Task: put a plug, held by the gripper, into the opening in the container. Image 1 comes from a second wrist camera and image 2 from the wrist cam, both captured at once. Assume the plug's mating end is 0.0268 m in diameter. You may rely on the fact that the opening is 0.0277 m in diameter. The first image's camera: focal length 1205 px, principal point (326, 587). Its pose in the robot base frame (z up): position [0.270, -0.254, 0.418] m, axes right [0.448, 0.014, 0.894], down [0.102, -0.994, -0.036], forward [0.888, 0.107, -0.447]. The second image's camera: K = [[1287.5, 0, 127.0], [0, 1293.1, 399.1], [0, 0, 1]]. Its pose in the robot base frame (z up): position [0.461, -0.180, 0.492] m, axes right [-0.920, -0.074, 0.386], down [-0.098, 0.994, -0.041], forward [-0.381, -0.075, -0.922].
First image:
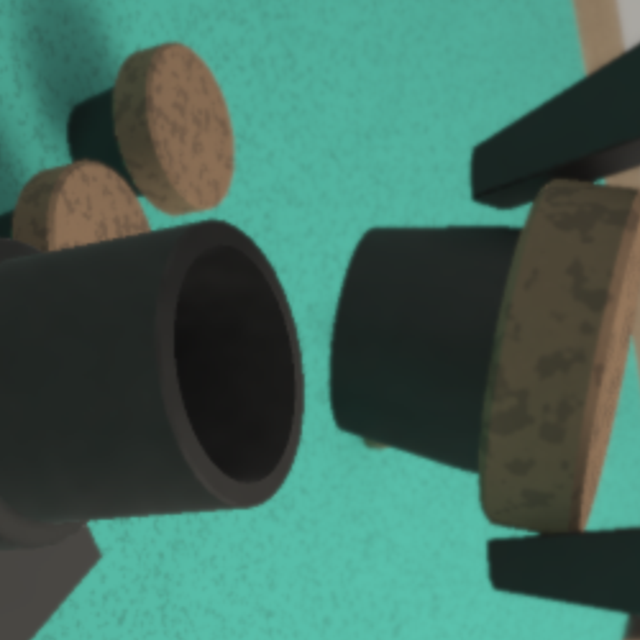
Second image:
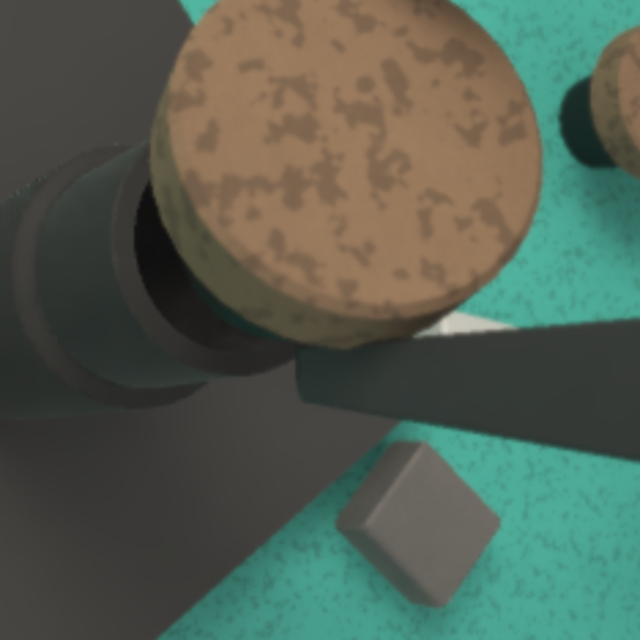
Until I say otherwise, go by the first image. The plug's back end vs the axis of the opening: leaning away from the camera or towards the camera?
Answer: Away
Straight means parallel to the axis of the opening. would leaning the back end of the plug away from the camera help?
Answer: no
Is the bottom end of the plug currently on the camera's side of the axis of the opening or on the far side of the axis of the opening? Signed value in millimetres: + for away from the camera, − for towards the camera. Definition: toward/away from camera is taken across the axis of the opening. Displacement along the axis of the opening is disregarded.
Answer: +3
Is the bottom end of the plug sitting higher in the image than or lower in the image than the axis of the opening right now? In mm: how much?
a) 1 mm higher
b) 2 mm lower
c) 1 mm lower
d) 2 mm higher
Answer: d
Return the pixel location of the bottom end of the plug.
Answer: (361, 331)
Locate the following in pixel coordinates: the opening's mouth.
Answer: (239, 365)
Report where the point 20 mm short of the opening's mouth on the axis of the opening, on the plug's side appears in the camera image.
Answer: (396, 344)
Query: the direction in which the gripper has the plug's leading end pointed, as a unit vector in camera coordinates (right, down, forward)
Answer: [-0.95, -0.20, 0.25]
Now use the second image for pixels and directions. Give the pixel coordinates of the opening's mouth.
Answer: (234, 244)
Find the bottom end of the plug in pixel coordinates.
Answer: (276, 245)
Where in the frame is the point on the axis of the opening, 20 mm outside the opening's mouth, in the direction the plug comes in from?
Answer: (316, 217)
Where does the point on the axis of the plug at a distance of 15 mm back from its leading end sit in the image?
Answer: (317, 189)
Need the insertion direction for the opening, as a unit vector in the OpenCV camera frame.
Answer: [-0.39, 0.04, 0.92]
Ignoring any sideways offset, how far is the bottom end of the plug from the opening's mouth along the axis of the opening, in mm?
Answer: 15 mm
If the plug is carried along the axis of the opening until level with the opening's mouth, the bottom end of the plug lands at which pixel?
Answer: (218, 263)
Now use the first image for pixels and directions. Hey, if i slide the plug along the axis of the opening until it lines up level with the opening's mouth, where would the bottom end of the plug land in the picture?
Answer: (249, 347)
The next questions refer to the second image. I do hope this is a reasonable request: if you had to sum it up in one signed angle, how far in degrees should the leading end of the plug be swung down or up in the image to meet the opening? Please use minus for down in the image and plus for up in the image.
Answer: +17°
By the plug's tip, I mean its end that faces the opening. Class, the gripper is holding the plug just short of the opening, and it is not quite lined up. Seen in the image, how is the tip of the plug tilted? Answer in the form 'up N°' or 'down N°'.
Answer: down 17°
